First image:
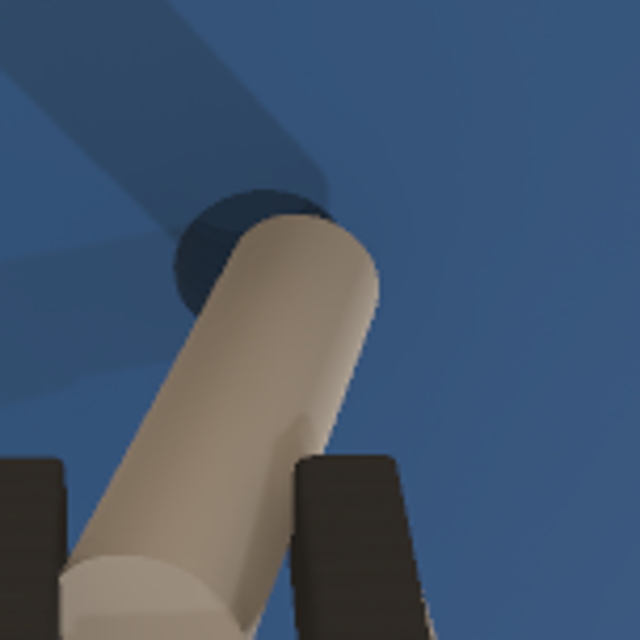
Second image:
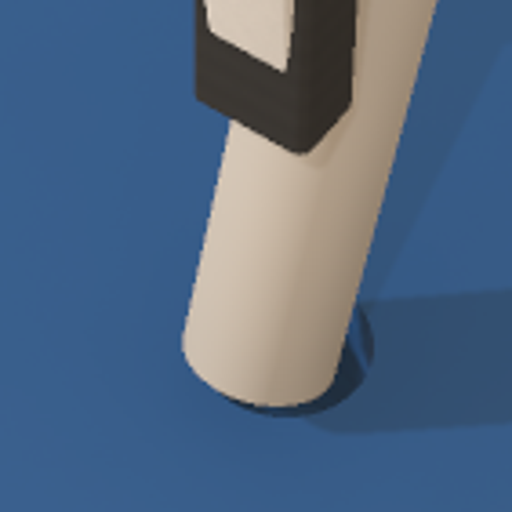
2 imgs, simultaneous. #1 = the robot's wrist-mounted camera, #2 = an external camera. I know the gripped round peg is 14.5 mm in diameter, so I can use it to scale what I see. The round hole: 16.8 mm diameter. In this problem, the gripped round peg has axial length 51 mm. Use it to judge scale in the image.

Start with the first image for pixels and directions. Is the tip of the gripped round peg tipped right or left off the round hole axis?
Right
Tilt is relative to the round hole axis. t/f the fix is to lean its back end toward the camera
false
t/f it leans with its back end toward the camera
true
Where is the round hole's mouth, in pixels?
(261, 266)
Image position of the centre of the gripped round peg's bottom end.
(303, 282)
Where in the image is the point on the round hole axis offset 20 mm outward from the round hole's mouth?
(279, 387)
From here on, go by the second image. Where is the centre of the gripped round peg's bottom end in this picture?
(259, 354)
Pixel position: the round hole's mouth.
(285, 343)
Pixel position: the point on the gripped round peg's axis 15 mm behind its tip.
(291, 225)
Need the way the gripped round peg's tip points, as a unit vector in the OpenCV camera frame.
[-0.24, 0.65, 0.72]
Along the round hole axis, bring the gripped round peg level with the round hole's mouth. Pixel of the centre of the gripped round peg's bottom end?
(259, 369)
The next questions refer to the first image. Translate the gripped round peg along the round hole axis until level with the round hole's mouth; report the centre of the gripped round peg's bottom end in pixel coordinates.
(301, 268)
